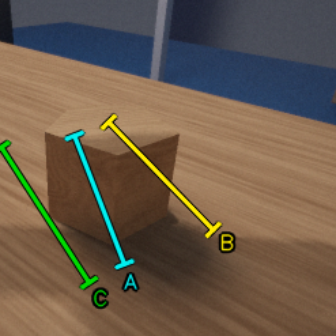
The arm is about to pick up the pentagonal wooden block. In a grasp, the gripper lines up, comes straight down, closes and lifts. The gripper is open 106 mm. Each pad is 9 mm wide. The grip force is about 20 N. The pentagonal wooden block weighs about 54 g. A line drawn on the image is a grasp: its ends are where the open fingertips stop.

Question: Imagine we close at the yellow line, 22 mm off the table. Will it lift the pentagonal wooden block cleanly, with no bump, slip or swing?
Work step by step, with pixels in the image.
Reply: Open fingertips: [108, 122] and [213, 229]
Way in: clear.
The fingers overlap it by 21 mm from their tips.
Width at the pads: 39 mm
Once gripped, the pads press on it about 20° from head-on.
Weight: about 54 g
Center of mass: [109, 167], 21 mm horizontally from the middle of where it's gripped
The pads can hold that.
Answer: Yes
